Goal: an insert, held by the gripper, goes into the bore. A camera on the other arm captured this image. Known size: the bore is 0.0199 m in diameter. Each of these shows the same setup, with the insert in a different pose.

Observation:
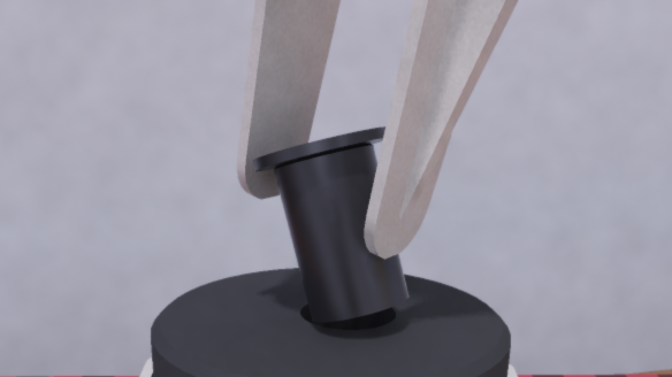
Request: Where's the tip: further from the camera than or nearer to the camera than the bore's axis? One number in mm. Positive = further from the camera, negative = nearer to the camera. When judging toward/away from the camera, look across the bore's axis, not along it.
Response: -7.2
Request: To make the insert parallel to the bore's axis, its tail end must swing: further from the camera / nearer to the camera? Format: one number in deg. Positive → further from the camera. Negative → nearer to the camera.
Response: -10.2
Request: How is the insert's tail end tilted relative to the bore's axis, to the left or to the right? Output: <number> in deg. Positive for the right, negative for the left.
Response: -15.4
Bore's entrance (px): (348, 312)
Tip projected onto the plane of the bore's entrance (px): (359, 325)
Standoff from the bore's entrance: 3.6 mm

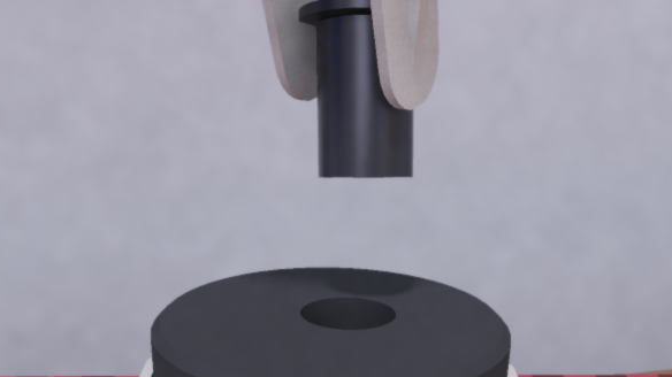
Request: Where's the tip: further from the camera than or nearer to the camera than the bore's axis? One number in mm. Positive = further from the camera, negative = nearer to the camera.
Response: 9.1
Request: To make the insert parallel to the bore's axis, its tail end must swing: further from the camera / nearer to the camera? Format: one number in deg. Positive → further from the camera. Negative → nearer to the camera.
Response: -10.4
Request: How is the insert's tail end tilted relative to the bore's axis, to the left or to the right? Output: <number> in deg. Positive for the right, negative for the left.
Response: -1.9
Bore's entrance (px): (348, 312)
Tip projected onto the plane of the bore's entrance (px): (361, 299)
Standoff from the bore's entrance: 26.4 mm

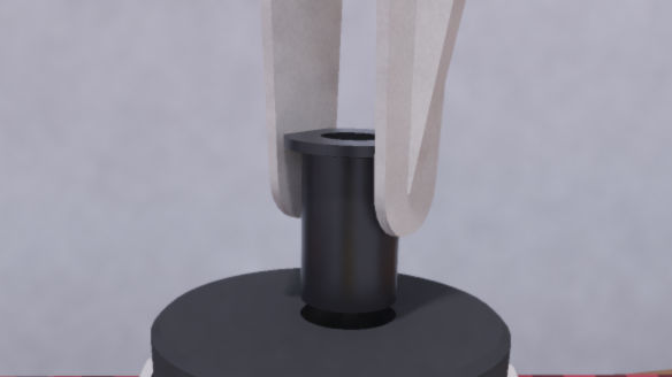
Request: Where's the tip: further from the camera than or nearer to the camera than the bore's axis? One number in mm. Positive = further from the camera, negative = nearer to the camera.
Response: 0.0
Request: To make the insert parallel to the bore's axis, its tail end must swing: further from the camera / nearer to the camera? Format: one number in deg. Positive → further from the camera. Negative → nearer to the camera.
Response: 0.0
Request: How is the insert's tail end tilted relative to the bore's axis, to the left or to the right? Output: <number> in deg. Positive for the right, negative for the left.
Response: 0.0
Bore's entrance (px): (348, 312)
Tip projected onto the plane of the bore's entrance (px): (348, 312)
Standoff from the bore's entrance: 3.4 mm

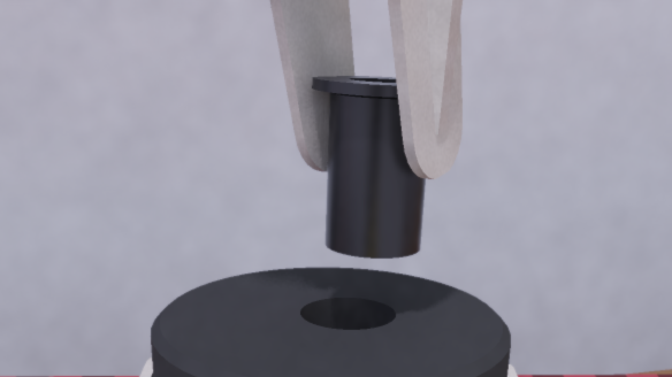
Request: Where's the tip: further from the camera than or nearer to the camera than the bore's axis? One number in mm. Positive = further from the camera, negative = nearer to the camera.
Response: 3.4
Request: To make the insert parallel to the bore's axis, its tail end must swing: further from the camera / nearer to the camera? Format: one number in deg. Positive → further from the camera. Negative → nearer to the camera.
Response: 0.1
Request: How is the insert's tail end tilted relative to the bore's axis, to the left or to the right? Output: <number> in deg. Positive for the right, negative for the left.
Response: 1.0
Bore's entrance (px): (348, 312)
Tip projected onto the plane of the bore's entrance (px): (370, 308)
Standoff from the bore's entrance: 13.6 mm
